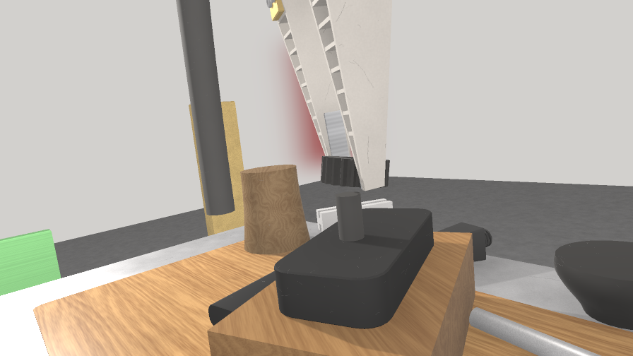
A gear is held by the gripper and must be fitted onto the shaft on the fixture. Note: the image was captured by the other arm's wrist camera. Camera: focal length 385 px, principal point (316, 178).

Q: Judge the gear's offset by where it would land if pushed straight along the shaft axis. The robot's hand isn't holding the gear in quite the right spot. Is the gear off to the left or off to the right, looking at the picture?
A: It's off to the right.
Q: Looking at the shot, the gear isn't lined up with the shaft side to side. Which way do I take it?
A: Left
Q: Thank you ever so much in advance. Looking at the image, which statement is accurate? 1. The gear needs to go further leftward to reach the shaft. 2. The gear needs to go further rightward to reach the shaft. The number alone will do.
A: 1
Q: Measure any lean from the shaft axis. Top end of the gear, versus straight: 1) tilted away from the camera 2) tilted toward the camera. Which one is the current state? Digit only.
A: 1
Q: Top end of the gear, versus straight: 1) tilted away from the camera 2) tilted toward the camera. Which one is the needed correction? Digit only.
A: 2
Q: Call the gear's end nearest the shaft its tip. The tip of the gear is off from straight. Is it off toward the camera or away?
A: toward
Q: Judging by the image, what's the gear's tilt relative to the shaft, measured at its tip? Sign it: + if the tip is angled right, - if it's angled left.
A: -9°
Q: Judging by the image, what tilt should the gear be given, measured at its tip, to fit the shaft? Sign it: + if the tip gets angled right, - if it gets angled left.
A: 9°
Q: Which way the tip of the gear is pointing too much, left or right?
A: It points too much to the left.
